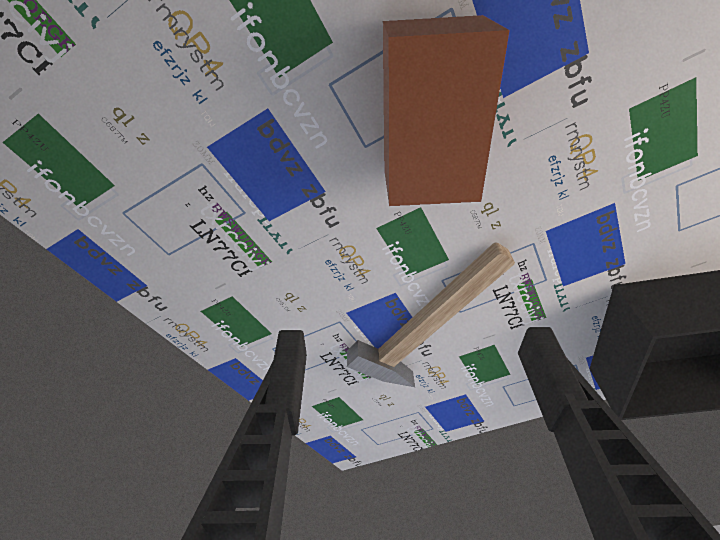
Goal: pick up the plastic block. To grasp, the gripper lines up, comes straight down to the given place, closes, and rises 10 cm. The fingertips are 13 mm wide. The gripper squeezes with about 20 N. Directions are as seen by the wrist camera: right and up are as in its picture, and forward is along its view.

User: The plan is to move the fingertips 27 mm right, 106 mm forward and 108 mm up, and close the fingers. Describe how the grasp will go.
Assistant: It's held firmly, and lifts cleanly.

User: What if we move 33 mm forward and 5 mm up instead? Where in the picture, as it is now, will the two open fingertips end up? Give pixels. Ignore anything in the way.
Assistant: [315, 318] and [492, 316]

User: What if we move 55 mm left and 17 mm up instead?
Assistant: [157, 298] and [373, 296]

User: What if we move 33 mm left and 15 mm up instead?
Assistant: [218, 303] and [434, 300]

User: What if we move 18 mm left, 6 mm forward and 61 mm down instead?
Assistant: [259, 498] and [468, 495]
